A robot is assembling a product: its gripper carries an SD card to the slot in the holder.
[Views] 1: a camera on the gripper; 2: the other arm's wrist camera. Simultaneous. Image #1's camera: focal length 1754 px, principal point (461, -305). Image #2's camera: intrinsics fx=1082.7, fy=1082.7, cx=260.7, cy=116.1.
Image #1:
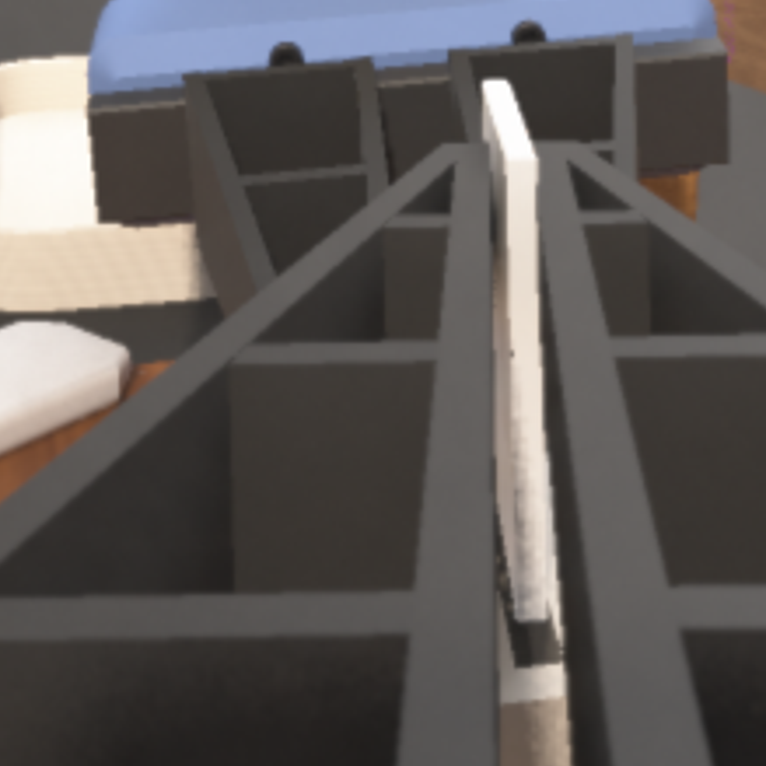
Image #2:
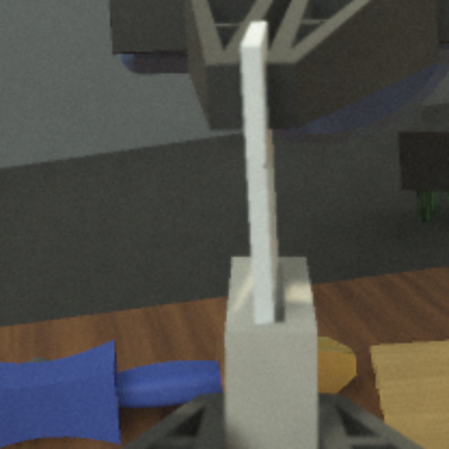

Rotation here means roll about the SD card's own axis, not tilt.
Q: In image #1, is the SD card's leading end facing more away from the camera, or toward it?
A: Away

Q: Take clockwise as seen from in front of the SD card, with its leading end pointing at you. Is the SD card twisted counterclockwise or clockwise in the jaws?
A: Clockwise
